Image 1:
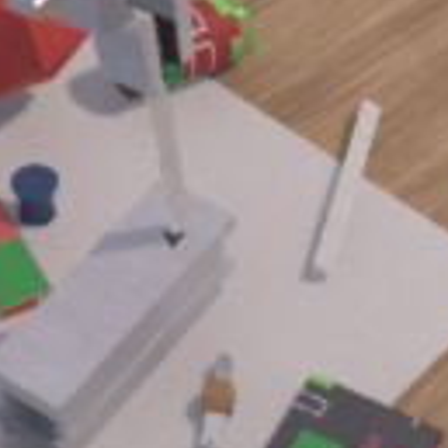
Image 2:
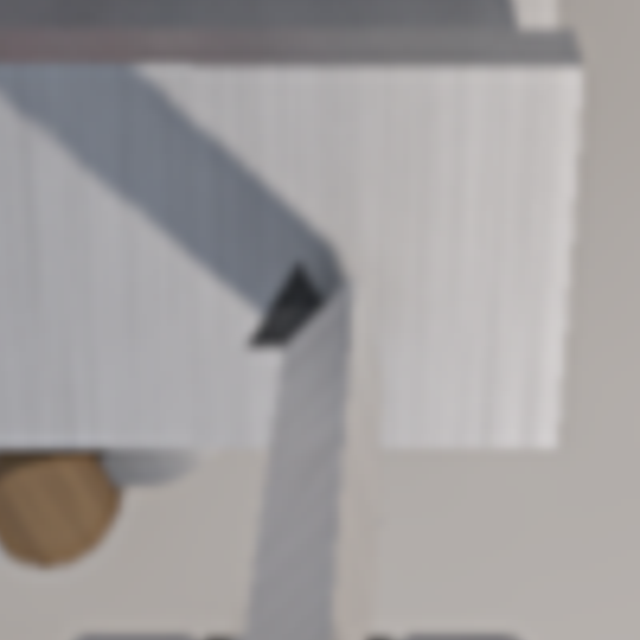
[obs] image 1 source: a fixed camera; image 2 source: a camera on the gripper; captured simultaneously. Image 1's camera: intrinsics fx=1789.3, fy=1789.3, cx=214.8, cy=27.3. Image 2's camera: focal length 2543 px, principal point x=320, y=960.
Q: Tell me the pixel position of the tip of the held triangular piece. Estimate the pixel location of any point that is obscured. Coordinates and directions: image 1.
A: x=178, y=226
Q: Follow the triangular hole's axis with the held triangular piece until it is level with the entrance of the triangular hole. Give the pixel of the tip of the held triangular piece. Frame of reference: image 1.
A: x=178, y=231
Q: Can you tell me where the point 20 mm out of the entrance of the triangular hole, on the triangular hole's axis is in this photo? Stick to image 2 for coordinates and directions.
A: x=298, y=448
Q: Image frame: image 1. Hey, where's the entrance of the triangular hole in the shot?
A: x=173, y=237
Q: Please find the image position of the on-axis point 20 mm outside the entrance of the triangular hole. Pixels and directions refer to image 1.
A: x=172, y=196
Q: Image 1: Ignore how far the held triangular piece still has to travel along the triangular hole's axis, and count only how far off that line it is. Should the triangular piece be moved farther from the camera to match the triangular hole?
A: No
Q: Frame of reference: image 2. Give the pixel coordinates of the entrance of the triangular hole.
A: x=298, y=319
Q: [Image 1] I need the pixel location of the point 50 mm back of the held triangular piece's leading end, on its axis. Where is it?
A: x=157, y=116
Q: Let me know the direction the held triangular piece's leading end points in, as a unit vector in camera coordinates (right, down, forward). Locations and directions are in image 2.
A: [0.03, -0.54, 0.84]
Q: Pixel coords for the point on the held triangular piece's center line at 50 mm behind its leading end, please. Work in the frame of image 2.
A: x=318, y=617
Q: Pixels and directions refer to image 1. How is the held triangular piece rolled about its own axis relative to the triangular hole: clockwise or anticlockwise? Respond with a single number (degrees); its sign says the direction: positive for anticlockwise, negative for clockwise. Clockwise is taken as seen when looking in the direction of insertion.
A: -13
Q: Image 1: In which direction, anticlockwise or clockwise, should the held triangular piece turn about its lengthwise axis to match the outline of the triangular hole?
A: anticlockwise
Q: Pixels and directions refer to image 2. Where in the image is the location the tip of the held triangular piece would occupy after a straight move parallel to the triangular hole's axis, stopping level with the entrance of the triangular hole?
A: x=340, y=316
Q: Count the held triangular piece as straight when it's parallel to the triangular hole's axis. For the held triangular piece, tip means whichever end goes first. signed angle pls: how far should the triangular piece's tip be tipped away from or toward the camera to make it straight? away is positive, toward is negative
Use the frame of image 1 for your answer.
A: +2°
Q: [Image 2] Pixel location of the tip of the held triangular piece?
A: x=341, y=330
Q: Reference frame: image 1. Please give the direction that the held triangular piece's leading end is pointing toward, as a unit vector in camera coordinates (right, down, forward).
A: [0.12, 0.75, 0.65]
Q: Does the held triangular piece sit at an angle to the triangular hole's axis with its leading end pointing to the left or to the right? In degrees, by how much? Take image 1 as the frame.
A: right, 7°
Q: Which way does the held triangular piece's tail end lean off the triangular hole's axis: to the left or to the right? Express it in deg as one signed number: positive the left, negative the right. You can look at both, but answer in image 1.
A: +7
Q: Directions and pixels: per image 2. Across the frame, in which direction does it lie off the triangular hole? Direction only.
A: right
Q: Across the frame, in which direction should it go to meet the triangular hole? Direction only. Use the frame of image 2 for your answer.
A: left
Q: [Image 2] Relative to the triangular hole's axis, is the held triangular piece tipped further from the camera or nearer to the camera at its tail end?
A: nearer
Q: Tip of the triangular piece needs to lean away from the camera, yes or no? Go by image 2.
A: No
